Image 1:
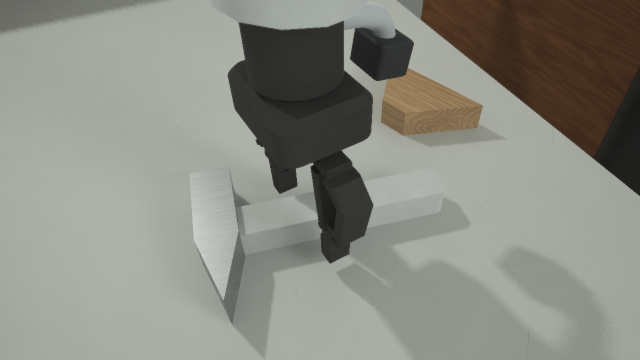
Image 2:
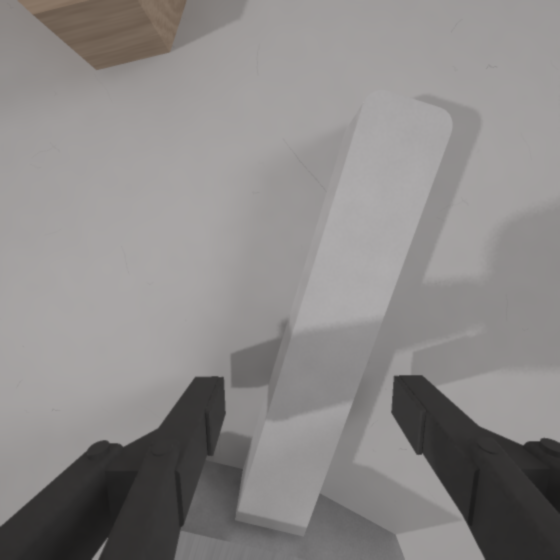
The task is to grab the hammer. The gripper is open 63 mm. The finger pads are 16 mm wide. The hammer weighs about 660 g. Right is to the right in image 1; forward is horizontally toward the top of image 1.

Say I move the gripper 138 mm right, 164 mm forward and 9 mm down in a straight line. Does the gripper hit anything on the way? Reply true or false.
true
